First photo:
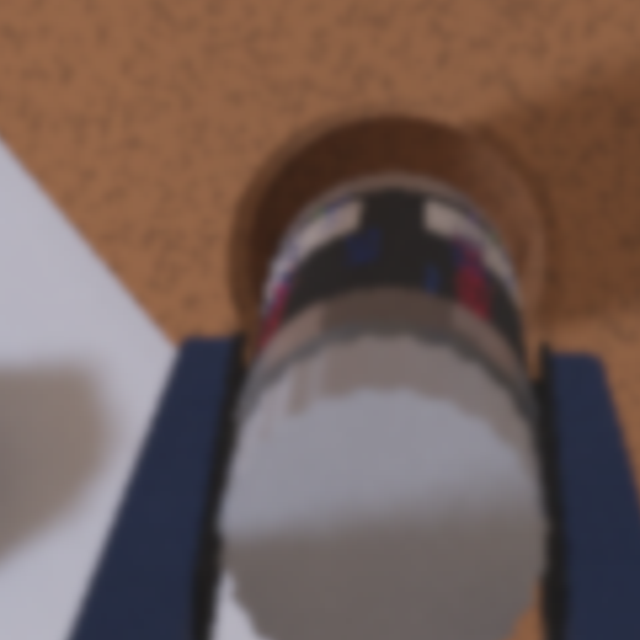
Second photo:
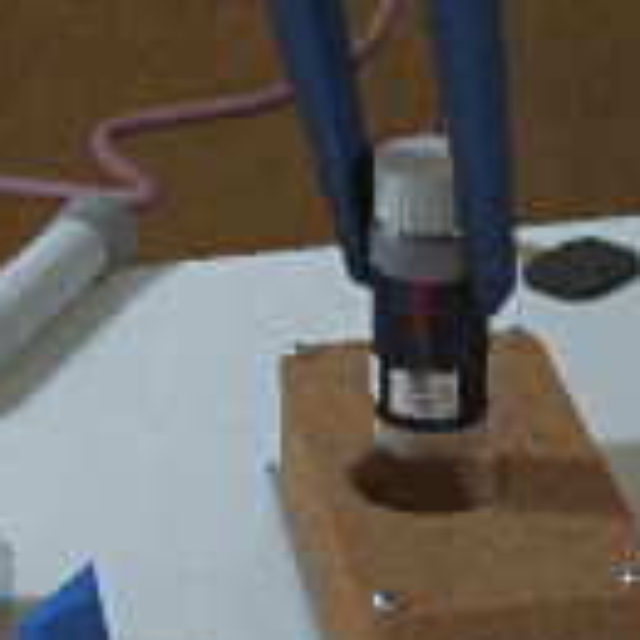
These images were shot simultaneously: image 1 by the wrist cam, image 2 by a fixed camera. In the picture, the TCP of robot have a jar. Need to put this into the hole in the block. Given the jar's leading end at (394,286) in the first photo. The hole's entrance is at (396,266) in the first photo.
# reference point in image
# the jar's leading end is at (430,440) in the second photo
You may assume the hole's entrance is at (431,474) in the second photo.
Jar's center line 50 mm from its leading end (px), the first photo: (386,470)
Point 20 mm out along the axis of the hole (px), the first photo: (393,323)
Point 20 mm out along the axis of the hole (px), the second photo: (430,388)
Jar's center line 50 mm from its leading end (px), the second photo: (430,220)
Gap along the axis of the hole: 7.9 mm
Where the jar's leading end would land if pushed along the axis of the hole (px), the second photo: (431,474)
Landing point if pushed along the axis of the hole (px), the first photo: (395,265)
